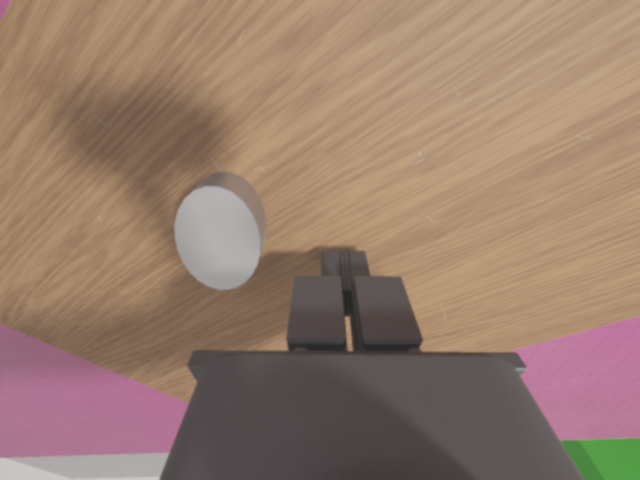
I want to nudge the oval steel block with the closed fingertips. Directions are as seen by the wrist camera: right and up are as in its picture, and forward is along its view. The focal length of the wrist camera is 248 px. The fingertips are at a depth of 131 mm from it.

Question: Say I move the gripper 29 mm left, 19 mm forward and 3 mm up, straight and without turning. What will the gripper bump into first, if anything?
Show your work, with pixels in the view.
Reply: Path of the gripper's tip: [342, 264] to [291, 256]
Height above the table: 7 mm to -10 mm
After 15 mm, a finger hits the table at [322, 248].
Answer: The table
